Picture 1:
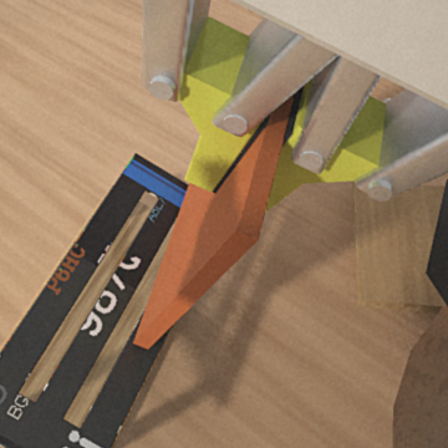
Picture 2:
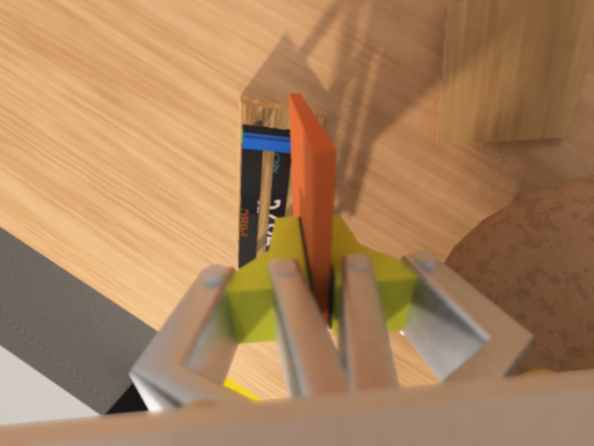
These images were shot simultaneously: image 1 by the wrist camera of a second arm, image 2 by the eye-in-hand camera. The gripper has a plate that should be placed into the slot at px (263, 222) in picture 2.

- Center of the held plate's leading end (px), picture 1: x=177, y=238
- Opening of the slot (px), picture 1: x=97, y=282
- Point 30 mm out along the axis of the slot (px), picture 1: x=124, y=234
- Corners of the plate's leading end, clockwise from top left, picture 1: x=201, y=148, x=213, y=153, x=147, y=349, x=132, y=343
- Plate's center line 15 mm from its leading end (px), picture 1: x=194, y=215
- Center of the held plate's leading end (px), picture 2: x=296, y=179
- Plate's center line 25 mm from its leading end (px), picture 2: x=302, y=206
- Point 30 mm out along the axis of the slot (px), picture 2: x=261, y=262
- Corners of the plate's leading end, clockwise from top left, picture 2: x=289, y=93, x=300, y=92, x=302, y=242, x=293, y=243
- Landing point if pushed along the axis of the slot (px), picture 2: x=296, y=177
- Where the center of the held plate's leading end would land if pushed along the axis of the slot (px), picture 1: x=176, y=240
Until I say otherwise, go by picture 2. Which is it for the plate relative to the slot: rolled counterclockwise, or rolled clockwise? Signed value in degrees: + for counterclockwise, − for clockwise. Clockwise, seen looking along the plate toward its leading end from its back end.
+9
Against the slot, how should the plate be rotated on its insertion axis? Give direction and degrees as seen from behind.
Clockwise 9°
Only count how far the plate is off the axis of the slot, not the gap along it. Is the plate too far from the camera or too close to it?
Too close to the camera, by 22.0 mm.
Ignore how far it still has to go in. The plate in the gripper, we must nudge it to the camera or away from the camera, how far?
Away from the camera, 22.0 mm.
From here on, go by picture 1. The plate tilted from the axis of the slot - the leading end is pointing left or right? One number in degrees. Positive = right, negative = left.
0
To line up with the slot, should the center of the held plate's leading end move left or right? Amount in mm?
21.9 mm left
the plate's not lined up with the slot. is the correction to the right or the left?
to the left
